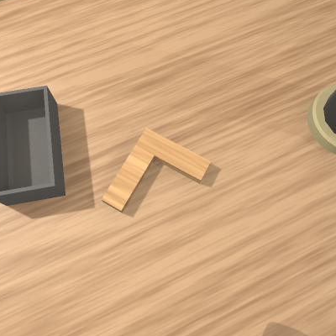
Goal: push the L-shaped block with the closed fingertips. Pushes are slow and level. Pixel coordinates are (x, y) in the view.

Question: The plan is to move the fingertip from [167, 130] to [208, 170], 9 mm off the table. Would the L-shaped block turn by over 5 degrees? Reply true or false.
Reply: true
